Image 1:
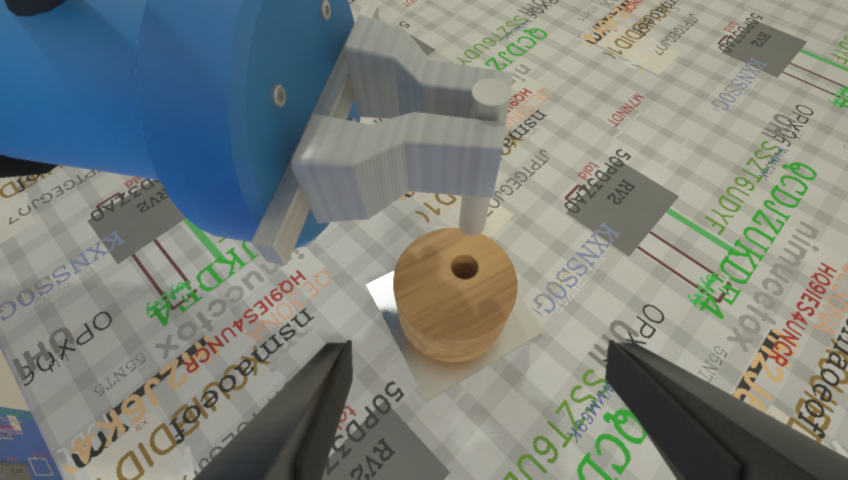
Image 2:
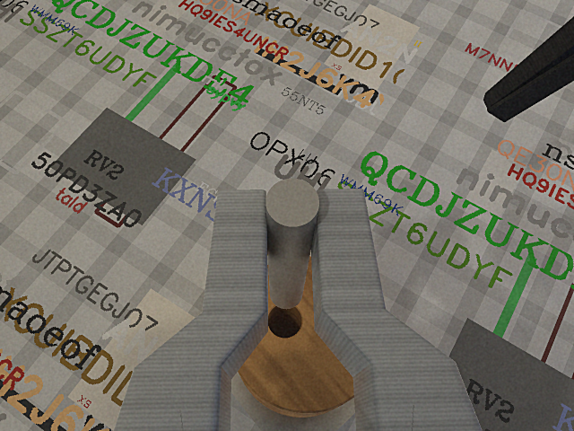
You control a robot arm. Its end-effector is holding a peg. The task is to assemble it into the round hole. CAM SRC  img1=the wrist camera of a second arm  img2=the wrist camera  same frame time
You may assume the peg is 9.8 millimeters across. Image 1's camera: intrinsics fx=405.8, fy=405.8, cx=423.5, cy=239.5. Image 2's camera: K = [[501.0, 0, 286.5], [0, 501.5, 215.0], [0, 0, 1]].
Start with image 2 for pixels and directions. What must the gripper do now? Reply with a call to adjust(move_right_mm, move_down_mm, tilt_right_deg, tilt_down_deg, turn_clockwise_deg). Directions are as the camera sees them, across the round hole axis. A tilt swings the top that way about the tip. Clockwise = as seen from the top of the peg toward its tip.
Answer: adjust(0.3, 0.3, 0, 0, 0)
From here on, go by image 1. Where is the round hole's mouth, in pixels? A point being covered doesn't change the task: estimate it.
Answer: (464, 266)
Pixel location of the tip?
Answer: (471, 224)
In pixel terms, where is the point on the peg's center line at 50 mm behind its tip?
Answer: (486, 128)
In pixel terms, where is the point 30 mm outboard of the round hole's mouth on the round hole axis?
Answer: (469, 233)
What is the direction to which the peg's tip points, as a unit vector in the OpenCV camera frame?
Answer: [0.02, 0.50, 0.87]
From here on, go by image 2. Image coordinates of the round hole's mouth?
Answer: (284, 320)
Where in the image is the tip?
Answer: (286, 292)
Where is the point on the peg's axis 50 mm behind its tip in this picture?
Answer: (290, 228)
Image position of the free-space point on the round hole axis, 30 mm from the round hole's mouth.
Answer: (286, 298)
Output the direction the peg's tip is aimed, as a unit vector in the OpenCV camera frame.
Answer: [-0.02, 0.41, 0.91]
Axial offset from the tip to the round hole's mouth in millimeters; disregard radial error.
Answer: 36.1 mm
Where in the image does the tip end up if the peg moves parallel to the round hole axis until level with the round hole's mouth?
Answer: (284, 319)
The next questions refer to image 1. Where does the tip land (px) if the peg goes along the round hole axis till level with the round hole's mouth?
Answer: (465, 266)
